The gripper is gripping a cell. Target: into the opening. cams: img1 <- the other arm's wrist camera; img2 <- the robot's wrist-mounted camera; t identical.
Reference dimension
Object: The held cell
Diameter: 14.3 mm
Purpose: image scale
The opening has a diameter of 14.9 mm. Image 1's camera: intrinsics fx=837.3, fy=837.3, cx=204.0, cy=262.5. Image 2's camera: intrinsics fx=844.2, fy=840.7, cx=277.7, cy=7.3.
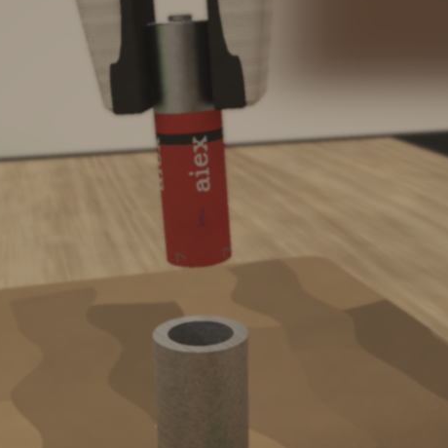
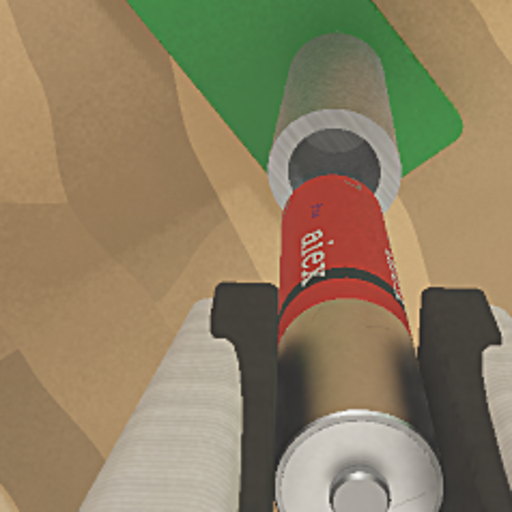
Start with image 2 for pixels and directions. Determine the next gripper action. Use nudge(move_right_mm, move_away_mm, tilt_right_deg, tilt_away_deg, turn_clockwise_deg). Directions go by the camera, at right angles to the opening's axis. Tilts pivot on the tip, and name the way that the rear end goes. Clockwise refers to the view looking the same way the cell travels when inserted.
nudge(0.1, -0.3, -3, 0, 0)
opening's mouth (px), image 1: (200, 332)
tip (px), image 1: (199, 258)
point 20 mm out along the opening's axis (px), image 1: (198, 247)
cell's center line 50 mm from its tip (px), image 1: (180, 21)
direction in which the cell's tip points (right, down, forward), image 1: [0.07, 0.95, 0.29]
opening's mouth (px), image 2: (334, 172)
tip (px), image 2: (332, 221)
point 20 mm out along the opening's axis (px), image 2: (332, 228)
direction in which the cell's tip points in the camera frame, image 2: [0.02, -0.19, 0.98]
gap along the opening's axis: 17 mm
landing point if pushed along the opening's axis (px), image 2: (333, 173)
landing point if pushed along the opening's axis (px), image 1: (201, 332)
